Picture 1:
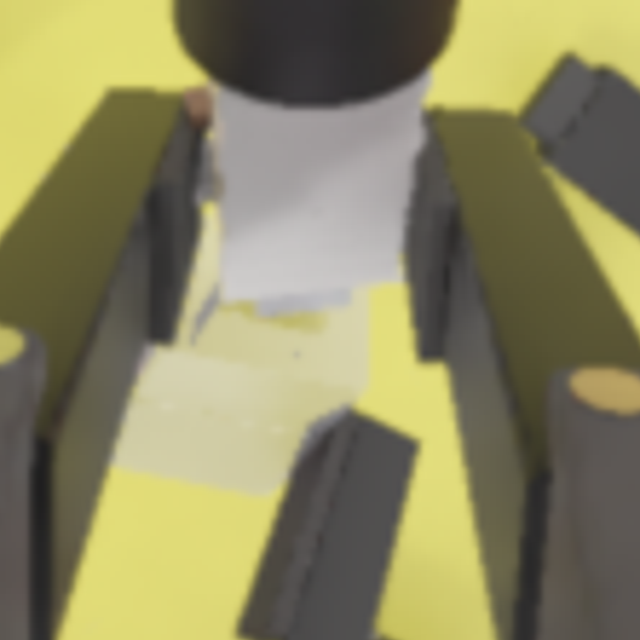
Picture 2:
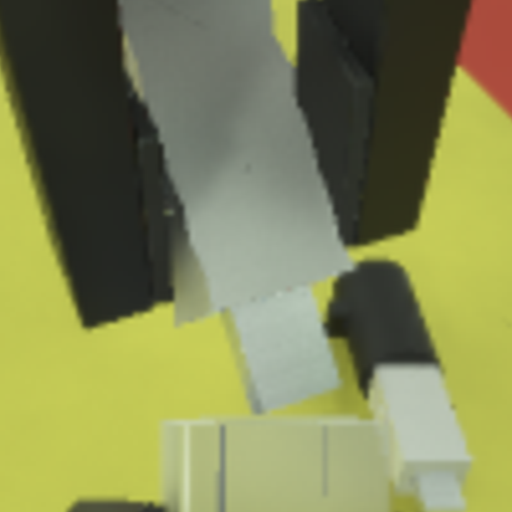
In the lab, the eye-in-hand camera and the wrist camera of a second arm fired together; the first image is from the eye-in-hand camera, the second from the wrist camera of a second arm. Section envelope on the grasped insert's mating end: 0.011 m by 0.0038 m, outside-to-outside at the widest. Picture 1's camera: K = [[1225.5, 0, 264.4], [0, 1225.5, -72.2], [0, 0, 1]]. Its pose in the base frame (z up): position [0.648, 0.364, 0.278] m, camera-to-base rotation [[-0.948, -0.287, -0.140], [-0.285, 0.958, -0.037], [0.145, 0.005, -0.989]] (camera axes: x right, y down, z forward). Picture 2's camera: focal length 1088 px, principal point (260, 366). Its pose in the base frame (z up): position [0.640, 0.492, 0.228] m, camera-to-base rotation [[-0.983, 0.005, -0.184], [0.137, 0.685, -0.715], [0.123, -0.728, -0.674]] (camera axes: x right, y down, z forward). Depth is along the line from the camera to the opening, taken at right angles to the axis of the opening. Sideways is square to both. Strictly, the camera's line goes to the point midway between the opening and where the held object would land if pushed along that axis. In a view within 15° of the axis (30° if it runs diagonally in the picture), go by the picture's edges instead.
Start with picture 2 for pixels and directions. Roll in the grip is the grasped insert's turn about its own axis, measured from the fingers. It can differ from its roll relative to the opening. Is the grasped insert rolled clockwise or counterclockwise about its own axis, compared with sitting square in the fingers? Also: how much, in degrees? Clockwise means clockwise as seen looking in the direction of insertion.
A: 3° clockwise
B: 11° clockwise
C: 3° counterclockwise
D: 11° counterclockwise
D
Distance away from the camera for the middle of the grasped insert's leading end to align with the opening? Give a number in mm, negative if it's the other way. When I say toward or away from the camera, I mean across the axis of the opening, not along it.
-0.2
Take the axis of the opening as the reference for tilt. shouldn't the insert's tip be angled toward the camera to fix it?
yes
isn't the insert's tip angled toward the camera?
no
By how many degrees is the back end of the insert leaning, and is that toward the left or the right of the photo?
18°, toward the left.
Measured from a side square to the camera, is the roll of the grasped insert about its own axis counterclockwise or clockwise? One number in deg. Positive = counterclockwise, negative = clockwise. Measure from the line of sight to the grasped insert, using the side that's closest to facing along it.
25
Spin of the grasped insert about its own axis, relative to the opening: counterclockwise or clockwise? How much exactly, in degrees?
11° counterclockwise
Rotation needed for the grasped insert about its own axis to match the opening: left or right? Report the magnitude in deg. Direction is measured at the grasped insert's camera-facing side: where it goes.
11° left
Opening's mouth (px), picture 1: (271, 298)
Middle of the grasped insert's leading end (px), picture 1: (301, 298)
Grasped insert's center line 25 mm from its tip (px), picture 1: (307, 175)
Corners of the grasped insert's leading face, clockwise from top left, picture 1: (255, 289), (342, 279), (348, 306), (259, 317)
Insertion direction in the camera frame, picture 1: [-0.31, 0.66, 0.69]
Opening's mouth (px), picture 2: (272, 421)
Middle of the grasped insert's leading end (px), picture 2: (297, 400)
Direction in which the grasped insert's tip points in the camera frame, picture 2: [0.31, 0.95, 0.04]
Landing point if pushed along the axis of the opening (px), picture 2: (297, 420)
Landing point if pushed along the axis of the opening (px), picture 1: (294, 307)
